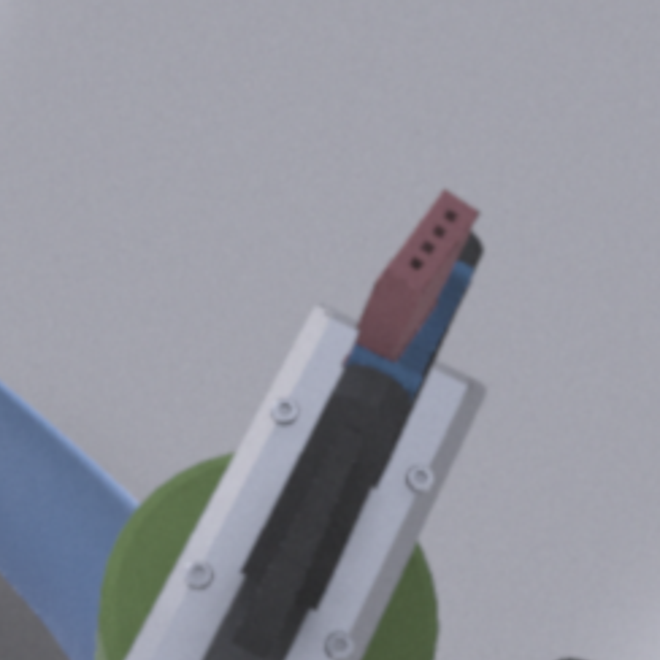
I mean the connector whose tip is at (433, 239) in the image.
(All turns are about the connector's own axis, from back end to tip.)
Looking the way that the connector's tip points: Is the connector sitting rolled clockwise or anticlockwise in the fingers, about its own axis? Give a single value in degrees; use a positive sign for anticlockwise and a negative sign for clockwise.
8
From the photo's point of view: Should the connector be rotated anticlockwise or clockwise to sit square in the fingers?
anticlockwise
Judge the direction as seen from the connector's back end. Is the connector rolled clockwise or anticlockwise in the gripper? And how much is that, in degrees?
8° anticlockwise
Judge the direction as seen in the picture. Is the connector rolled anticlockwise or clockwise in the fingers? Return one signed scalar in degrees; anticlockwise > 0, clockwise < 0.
-8
